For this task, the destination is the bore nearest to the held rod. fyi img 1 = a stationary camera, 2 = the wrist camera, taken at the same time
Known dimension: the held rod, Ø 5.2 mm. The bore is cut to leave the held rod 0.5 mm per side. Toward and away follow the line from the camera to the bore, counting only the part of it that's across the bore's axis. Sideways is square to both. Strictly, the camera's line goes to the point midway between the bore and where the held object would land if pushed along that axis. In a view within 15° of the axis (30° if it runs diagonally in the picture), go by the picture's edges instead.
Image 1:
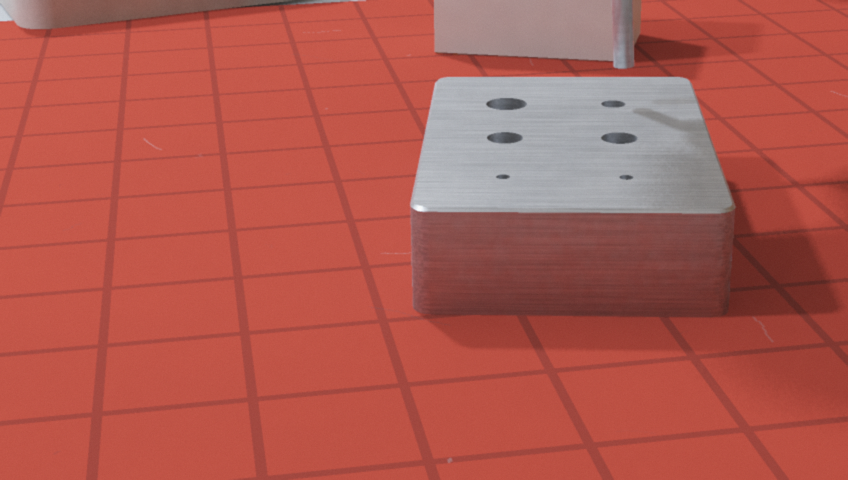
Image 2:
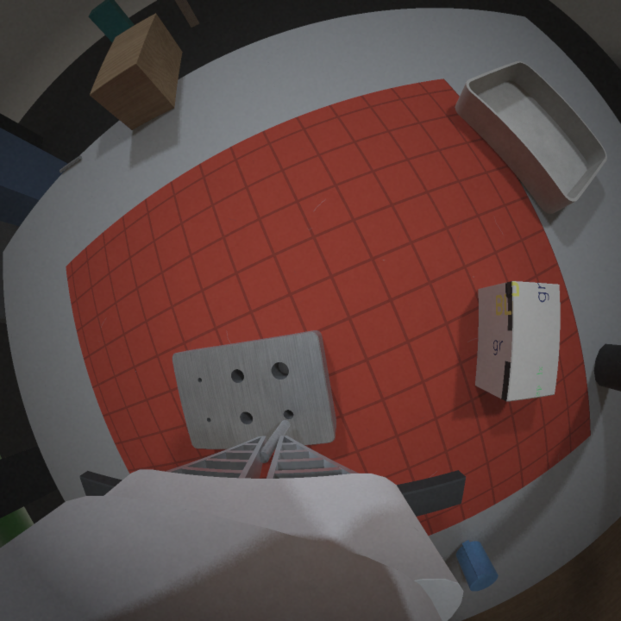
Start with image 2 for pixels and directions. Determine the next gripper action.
Swing the held rod's rear end 3° to the far side, pivoting on its tip. Move the held rod 1 mm left and 2 mm to the near side. Then guide it straight in.
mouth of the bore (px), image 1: (613, 104)
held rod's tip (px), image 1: (623, 65)
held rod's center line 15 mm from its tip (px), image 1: (622, 7)
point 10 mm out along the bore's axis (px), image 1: (614, 66)
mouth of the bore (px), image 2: (288, 414)
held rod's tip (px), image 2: (285, 424)
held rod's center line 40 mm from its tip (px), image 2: (266, 451)
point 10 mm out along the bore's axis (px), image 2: (284, 420)
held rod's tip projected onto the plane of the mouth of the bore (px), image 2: (289, 418)
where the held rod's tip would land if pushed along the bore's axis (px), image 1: (622, 104)
